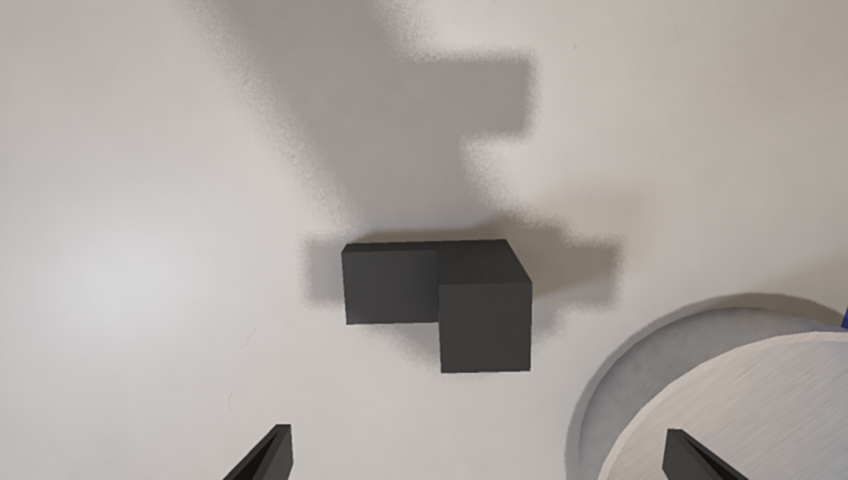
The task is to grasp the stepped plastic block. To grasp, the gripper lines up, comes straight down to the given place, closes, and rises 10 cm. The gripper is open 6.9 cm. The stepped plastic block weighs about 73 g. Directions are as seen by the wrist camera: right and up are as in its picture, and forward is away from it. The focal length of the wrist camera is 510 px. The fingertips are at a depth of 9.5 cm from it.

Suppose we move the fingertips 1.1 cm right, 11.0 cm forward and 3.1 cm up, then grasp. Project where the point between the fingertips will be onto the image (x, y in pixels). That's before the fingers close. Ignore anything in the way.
(476, 257)

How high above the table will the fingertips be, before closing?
2.5 cm

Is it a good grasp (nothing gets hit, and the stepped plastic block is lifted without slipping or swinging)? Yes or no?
Yes

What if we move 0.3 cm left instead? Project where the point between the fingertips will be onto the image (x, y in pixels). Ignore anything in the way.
(460, 446)

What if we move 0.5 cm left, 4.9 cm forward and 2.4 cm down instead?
(440, 461)
